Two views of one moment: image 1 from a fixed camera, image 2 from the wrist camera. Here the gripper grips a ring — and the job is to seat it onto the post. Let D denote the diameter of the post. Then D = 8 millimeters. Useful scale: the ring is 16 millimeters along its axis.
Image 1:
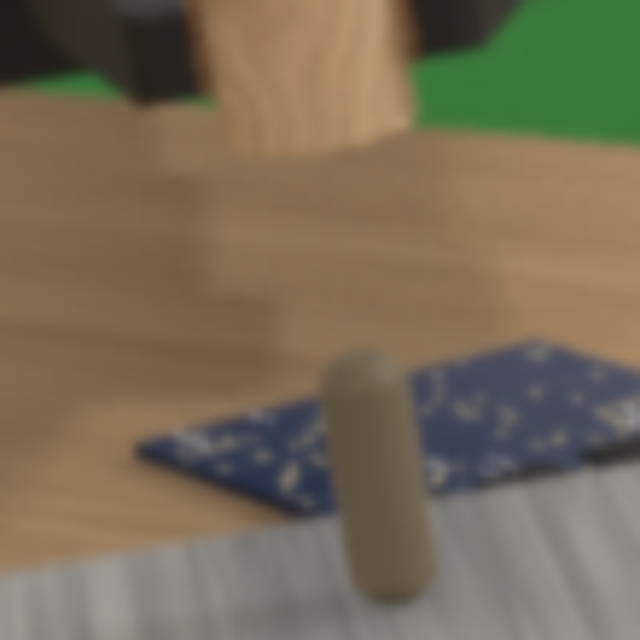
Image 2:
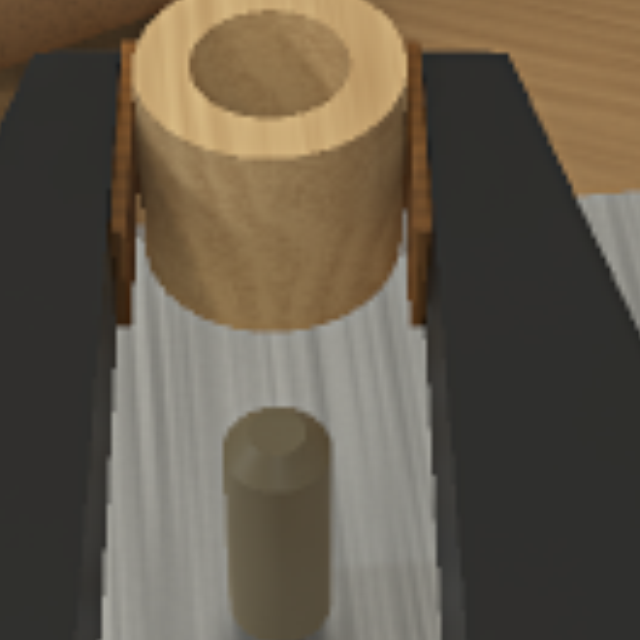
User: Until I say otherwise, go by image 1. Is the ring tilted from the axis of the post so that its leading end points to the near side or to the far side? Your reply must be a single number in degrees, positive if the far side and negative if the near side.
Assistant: 0
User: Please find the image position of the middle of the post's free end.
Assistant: (357, 356)
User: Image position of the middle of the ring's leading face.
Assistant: (319, 129)
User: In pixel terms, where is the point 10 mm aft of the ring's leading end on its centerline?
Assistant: (300, 17)
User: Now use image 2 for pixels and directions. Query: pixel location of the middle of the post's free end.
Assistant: (277, 432)
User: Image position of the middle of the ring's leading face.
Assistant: (272, 240)
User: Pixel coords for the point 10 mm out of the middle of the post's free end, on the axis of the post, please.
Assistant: (275, 339)
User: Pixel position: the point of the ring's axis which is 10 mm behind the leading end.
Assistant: (270, 129)
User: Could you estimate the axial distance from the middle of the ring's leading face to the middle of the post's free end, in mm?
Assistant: 21
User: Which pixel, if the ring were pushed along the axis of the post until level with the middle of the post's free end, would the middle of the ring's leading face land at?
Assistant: (277, 439)
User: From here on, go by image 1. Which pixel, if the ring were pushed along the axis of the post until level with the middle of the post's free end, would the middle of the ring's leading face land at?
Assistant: (357, 354)
